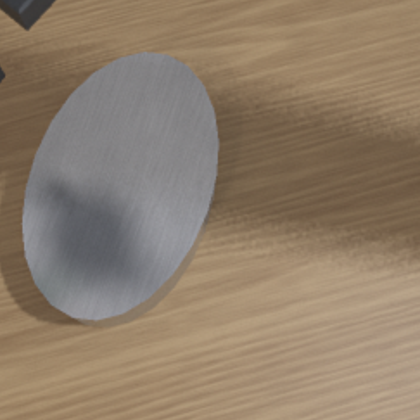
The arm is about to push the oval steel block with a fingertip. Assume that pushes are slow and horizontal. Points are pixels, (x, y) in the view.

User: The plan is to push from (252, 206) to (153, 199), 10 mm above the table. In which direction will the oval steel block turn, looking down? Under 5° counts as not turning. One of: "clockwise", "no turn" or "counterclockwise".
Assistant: no turn
